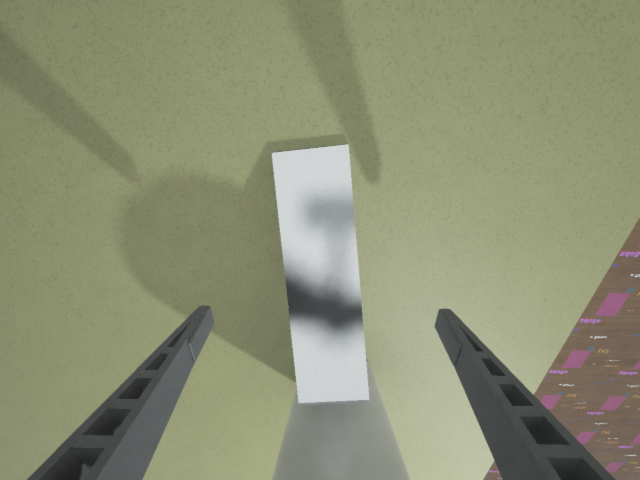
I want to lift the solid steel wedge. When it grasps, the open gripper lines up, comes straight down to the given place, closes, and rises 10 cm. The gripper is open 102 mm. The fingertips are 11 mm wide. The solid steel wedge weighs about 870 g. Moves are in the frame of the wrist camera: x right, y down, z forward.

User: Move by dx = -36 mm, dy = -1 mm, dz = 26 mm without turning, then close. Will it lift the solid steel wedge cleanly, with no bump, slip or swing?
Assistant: No

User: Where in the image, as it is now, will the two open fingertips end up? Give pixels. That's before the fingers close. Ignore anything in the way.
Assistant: (166, 300) and (350, 302)

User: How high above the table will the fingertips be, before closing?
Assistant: 16 mm

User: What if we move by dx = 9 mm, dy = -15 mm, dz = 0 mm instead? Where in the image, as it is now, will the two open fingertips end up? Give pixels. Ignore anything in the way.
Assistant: (232, 281) and (456, 283)

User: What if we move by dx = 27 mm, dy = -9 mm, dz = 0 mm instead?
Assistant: (270, 294) and (495, 297)

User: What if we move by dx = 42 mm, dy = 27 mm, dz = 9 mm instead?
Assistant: (306, 365) and (515, 368)

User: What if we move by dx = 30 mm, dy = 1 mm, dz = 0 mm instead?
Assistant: (277, 317) and (501, 320)
